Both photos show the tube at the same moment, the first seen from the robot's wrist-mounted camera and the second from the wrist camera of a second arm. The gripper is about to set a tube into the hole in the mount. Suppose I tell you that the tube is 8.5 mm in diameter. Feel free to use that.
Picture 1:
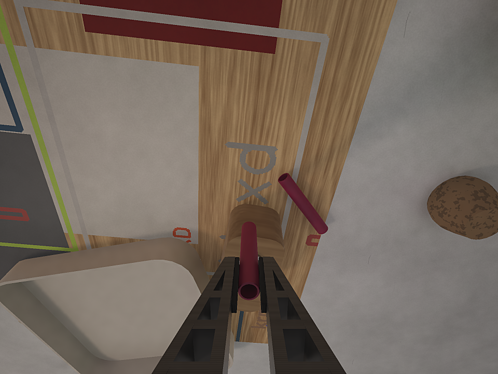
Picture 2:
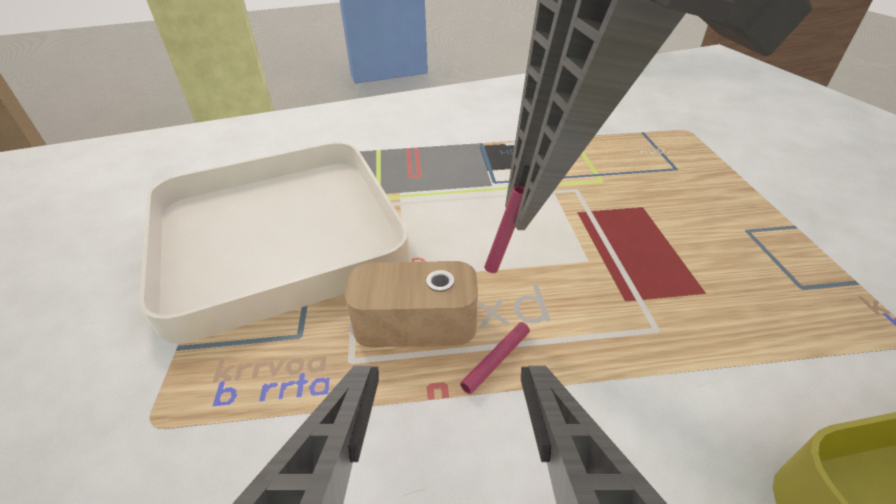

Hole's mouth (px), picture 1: (251, 263)
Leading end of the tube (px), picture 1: (248, 228)
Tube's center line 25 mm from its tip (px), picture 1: (248, 251)
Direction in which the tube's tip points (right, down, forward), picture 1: [0.00, -0.30, 0.95]
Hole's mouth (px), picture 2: (440, 279)
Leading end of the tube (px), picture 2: (491, 268)
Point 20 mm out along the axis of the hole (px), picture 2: (439, 253)
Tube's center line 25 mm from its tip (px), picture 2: (503, 235)
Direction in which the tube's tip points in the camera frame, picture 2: [-0.23, 0.76, 0.60]
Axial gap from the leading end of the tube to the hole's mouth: 1.1 mm
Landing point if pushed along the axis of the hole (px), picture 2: (491, 269)
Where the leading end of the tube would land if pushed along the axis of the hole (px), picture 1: (249, 226)
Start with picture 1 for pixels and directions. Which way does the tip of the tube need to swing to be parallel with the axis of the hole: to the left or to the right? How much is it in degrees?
Right, 0.6°
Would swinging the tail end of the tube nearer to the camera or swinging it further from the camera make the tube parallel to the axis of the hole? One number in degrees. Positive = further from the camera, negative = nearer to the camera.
14.1
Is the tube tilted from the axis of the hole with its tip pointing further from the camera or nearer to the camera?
Further
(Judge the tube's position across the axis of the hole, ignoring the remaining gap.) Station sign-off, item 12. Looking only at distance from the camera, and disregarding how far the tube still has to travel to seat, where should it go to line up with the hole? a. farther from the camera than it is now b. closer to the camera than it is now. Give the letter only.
a
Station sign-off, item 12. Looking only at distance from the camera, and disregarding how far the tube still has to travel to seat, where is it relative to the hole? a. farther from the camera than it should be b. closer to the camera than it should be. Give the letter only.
b
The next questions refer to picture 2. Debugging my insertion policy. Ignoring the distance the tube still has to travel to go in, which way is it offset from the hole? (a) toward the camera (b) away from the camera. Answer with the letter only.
b
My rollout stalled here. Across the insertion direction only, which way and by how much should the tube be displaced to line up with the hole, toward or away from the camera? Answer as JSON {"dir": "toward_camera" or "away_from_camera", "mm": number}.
{"dir": "toward_camera", "mm": 8.9}
